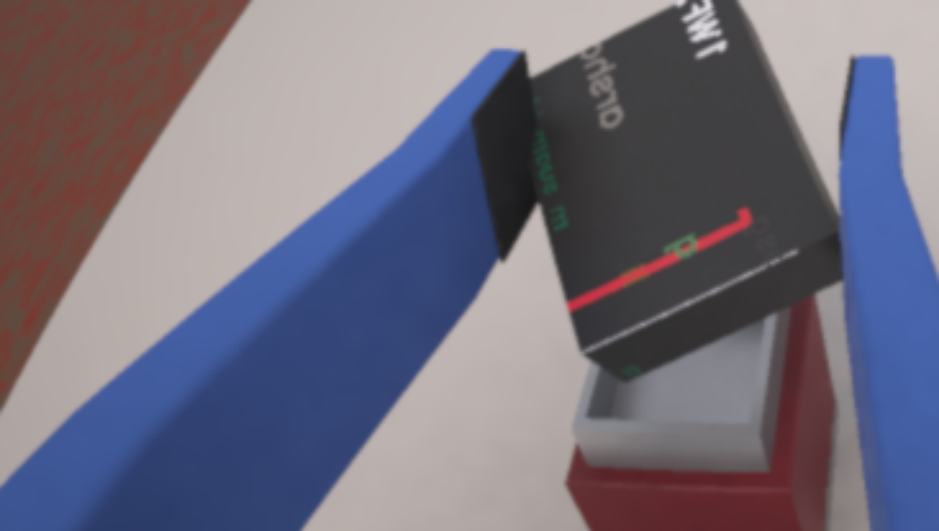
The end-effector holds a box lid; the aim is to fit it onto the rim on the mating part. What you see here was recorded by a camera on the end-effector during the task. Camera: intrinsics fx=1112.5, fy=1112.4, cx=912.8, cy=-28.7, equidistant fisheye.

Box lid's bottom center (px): [693, 196]
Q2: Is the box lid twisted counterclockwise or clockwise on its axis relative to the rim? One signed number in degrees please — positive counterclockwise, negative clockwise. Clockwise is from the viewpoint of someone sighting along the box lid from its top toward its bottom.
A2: +21.8
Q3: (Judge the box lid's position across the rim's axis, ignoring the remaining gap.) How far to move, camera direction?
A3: 7 mm away from the camera.
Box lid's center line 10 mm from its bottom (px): [666, 165]
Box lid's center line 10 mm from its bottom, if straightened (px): [680, 143]
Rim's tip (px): [683, 340]
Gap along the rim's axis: 37 mm
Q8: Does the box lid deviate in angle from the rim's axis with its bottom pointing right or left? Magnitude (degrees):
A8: Right, 15.9°
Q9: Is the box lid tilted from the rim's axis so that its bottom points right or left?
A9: Right
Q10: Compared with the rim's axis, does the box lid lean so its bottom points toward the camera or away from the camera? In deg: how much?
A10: Away, 18.7°
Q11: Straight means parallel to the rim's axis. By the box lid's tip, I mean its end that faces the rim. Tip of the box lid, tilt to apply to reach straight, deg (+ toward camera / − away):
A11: 18.7°
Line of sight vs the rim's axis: 43.3°
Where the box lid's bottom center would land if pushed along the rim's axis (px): [735, 358]
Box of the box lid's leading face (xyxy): [551, 28, 865, 384]
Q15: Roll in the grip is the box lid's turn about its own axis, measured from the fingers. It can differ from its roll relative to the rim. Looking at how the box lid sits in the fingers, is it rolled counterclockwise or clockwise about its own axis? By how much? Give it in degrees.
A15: Counterclockwise, 25.2°
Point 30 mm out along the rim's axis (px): [644, 212]
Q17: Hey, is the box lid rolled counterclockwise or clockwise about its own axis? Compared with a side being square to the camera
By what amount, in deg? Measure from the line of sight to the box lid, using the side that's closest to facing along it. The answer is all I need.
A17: Clockwise, 18.2°
